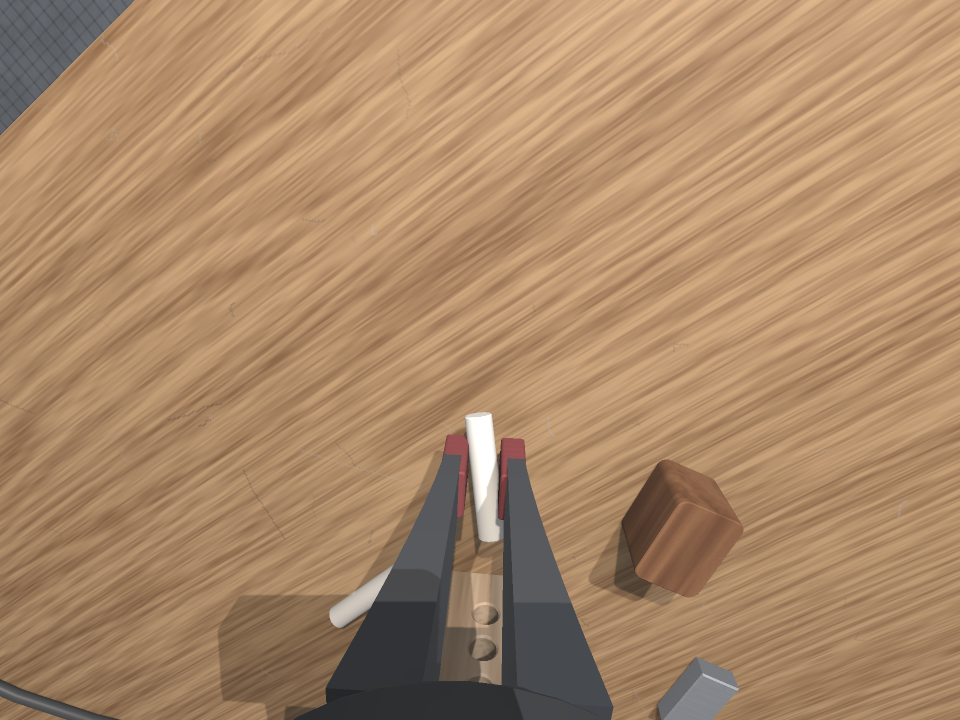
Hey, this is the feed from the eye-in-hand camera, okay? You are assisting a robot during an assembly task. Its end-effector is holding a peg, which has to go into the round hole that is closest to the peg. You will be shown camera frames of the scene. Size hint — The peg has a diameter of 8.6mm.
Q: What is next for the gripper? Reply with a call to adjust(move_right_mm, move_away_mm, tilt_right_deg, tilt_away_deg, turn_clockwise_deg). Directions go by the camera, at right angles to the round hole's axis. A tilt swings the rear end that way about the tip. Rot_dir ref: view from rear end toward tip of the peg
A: adjust(-0.3, 4.5, 10, -14, 0)
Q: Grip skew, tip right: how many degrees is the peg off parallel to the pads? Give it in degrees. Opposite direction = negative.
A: 10
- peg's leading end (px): (492, 537)
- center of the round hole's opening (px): (485, 613)
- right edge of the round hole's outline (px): (498, 614)
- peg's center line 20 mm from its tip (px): (485, 476)
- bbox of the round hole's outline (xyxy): [473, 603, 498, 623]
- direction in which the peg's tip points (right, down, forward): [0.11, 0.99, 0.08]
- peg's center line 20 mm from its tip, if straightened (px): (496, 482)
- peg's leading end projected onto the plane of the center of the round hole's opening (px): (485, 623)
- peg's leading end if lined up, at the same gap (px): (492, 528)
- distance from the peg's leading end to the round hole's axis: 4.5 mm
